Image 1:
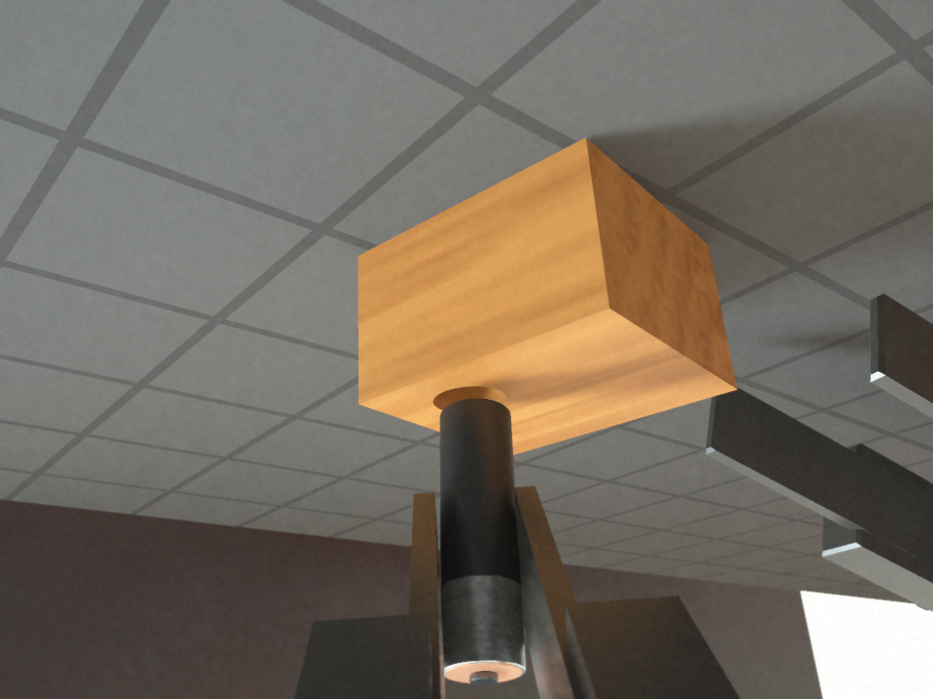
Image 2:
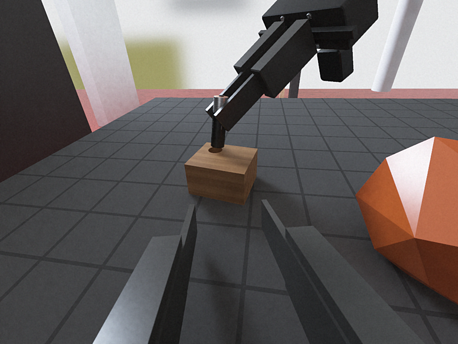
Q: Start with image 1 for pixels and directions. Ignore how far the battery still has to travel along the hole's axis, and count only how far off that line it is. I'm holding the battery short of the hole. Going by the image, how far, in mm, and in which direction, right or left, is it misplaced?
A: 0.9 mm, right
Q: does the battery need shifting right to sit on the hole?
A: no
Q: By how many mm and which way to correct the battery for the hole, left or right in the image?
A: 0.9 mm left
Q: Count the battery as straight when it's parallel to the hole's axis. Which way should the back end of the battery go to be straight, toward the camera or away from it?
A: Away from the camera, by 9°.
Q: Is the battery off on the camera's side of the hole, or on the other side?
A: the camera's side
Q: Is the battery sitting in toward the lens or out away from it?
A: in
